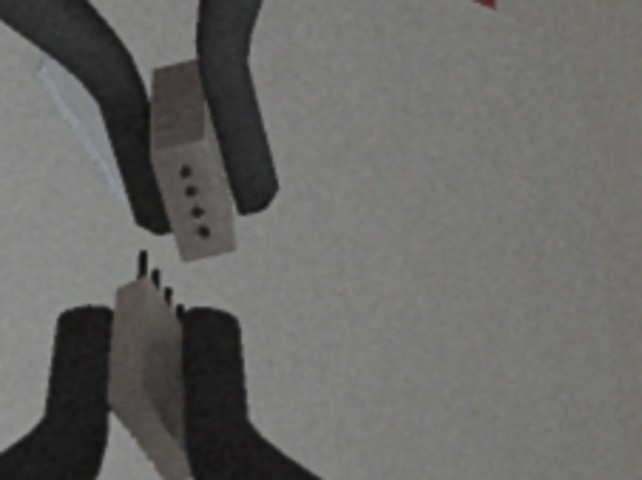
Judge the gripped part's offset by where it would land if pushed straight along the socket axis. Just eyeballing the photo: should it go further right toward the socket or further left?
It should go further right.

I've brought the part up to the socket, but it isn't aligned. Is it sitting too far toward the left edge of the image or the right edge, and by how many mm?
The left edge, 4 mm

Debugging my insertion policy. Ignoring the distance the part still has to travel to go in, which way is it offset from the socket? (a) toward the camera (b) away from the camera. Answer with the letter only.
b

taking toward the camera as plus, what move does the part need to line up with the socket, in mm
+5 mm

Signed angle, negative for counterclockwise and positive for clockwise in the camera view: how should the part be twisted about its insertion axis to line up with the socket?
14.9°

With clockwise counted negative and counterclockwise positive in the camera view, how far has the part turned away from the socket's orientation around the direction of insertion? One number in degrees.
+14.9°

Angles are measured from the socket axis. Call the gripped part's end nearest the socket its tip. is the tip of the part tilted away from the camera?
no

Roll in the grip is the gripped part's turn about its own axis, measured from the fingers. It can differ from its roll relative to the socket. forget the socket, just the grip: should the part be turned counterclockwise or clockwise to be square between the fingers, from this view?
clockwise

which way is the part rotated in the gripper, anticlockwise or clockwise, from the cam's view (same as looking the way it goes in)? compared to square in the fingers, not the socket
anticlockwise

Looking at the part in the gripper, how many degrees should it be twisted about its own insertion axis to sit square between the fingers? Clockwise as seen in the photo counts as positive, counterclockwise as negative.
31.2°
